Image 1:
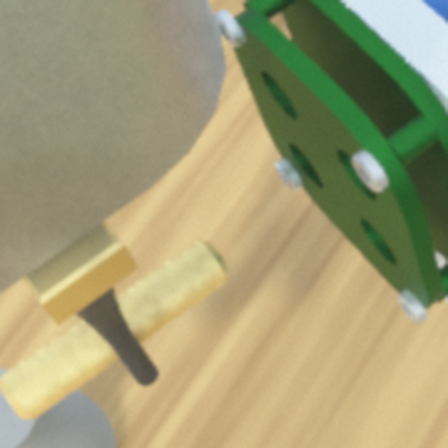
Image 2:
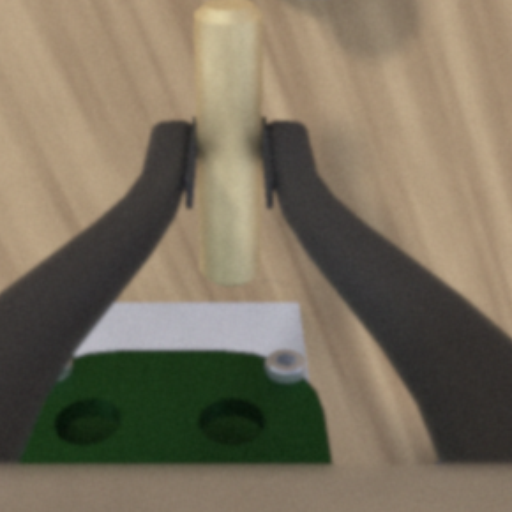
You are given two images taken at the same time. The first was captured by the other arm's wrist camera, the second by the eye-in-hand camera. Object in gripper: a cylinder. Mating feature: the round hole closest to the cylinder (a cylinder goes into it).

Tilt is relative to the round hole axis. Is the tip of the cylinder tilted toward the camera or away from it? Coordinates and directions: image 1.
away
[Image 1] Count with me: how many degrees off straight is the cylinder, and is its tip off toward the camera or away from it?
3 degrees, away from the camera.
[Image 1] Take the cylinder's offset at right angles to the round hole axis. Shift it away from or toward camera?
Toward
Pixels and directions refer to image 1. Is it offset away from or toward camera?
Away
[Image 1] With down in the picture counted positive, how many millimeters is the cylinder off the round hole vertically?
4.0 mm
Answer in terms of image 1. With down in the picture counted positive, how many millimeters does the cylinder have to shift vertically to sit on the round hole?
-4.0 mm
